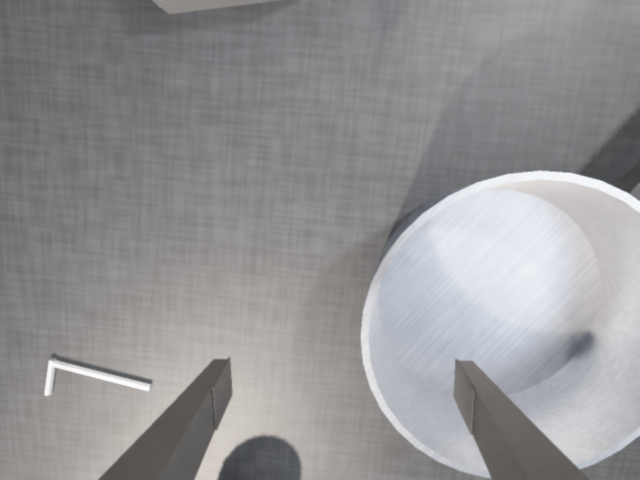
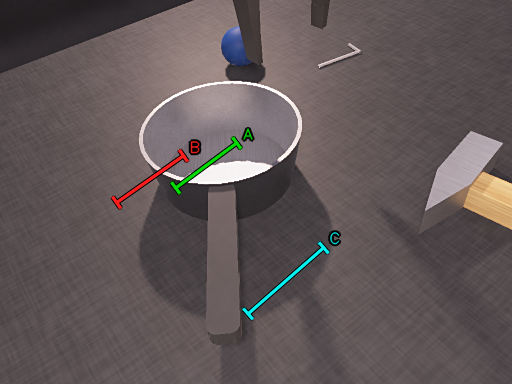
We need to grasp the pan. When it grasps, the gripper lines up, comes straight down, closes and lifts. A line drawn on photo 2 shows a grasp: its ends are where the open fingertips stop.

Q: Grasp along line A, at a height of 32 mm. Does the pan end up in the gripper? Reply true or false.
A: false
